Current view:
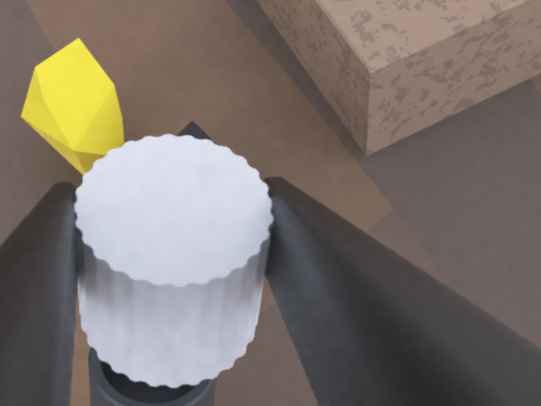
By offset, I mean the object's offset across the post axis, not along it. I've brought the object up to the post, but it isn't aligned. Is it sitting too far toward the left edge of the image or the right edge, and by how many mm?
The right edge, 1.9 mm
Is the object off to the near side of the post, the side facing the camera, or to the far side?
far
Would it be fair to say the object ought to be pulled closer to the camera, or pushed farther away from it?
pulled
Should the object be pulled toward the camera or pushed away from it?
pulled
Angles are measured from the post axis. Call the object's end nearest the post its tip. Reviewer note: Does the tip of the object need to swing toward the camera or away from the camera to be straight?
The tip needs to swing 2.8° toward the camera.
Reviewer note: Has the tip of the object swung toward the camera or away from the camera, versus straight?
The tip has swung 2.8° away from the camera.
